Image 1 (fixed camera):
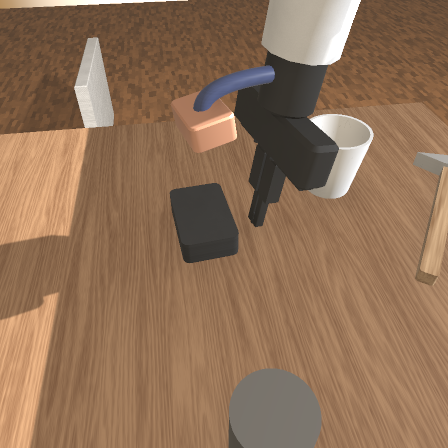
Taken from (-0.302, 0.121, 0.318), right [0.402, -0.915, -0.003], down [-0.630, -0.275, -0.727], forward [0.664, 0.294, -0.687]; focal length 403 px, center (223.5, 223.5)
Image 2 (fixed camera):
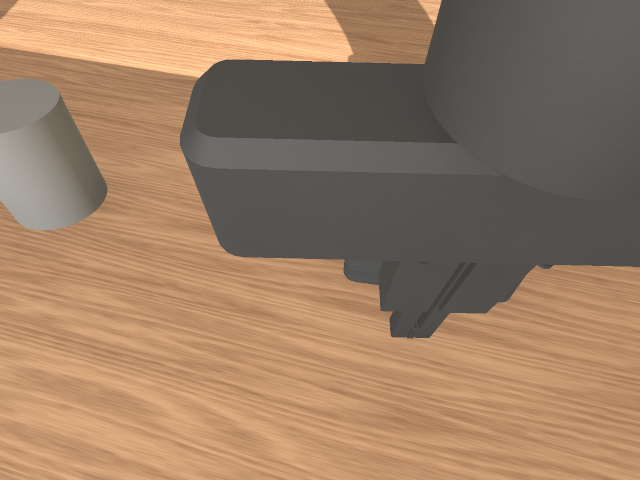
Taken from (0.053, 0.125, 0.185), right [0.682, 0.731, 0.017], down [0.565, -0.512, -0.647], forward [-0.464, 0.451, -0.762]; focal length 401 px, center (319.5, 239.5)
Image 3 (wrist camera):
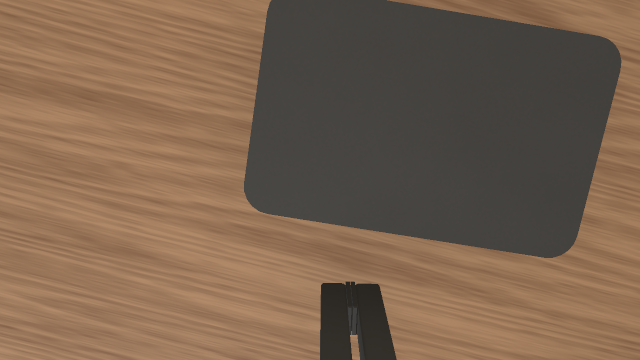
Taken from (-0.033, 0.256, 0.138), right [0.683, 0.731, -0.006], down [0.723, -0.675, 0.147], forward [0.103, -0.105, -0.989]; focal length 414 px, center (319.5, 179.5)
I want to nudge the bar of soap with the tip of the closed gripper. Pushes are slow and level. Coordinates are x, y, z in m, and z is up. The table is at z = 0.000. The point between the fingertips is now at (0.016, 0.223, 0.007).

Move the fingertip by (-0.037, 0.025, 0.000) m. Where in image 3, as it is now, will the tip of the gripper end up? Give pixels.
(328, 163)

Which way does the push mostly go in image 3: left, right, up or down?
up

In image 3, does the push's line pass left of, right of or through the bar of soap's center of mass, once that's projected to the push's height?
Left of it

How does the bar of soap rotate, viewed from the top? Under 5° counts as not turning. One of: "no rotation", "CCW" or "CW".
CW

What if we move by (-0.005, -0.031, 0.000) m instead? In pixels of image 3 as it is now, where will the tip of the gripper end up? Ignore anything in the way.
(272, 343)

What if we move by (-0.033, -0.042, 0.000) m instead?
(189, 306)
